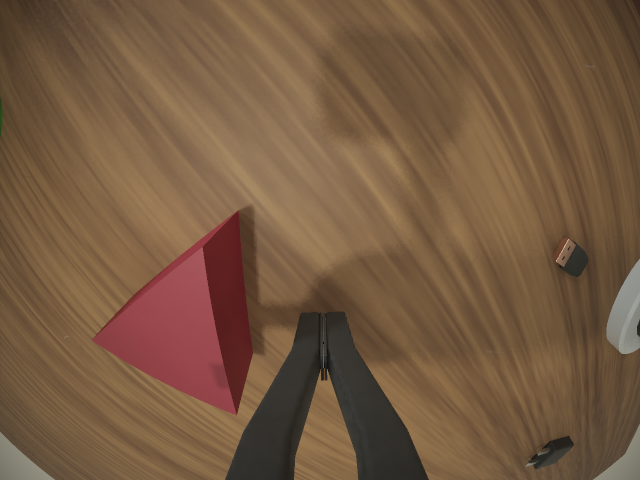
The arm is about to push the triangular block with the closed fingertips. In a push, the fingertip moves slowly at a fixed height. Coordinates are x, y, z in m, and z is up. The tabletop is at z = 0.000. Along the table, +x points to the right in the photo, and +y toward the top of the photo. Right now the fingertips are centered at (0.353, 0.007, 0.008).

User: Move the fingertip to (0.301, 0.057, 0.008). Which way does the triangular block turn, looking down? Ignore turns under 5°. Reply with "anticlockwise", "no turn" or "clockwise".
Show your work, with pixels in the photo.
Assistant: The push goes from (323, 324) to (192, 215).
In the photo, it goes mostly left.
The center of mass is at (188, 316). Projected to the push's height, it's at (198, 300).
The push's line passes above the center of mass.
Pushing left, above the center of mass, turns it counterclockwise.
Answer: anticlockwise

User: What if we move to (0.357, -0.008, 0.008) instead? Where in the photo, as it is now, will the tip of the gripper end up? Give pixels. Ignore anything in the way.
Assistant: (330, 348)

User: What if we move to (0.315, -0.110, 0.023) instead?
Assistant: (264, 469)

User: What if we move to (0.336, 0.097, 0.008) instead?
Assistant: (277, 106)

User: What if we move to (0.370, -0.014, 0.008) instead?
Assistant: (357, 357)

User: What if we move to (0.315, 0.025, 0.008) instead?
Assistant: (234, 288)
